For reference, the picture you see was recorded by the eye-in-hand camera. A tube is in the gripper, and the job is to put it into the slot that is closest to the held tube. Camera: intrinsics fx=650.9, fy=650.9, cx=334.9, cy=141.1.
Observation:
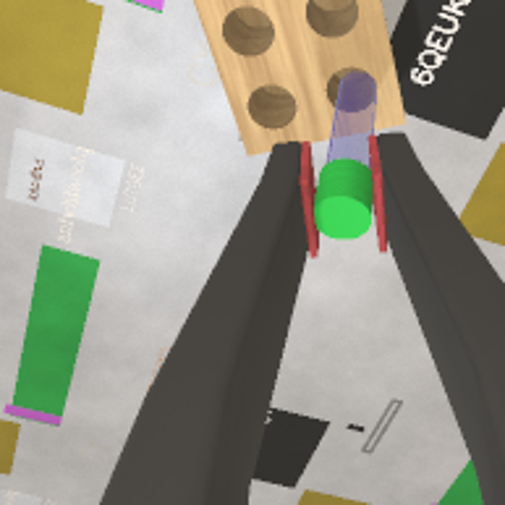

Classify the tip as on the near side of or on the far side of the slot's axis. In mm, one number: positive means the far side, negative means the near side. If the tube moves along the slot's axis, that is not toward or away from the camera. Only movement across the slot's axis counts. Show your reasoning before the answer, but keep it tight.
Tip at (358, 86), slot at (351, 90)
Gap along the axis ≈ 1.1 mm
Pushed straight in, it lands at (358, 85)
Its miss has a component of 5.0 px to the near side
Scale that way ≈ 2.87 px/mm
Offset = 5.0 / 2.87 = 1.7 mm
Answer: -1.7
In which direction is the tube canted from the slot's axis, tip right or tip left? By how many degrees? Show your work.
Tip at (358, 86)
50 mm back along its center line: (345, 190)
If it were straight, that would be at (363, 168)
The difference has a component of 19.5 px left
At about 3.96 px/mm, that's 19.5 / 3.96 = 4.9 mm
Its tail end leans asin(4.9 / 50) = 6° that way, so its tip points right
Answer: Right, 6 degrees
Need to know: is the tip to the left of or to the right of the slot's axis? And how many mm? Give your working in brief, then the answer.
Tip at (358, 86), slot at (351, 90)
Gap along the axis ≈ 1.1 mm
Pushed straight in, it lands at (358, 85)
Its miss has a component of 7.3 px right
Scale that way ≈ 3.14 px/mm
Offset = 7.3 / 3.14 = 2.3 mm
Answer: Right, 2.3 mm
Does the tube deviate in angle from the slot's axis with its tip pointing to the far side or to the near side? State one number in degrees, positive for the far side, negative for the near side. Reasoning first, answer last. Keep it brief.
Tip at (358, 86)
50 mm back along its center line: (345, 190)
If it were straight, that would be at (363, 168)
The difference has a component of 22.2 px to the far side
At about 3.35 px/mm, that's 22.2 / 3.35 = 6.6 mm
Its tail end leans asin(6.6 / 50) = 8° that way, so its tip points to the near side
Answer: -8
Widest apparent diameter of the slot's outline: 50 px
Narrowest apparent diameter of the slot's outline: 45 px
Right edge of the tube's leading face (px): (375, 86)
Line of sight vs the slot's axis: 25 degrees
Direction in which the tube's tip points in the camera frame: [0.10, -0.60, 0.79]
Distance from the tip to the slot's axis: 2.9 mm
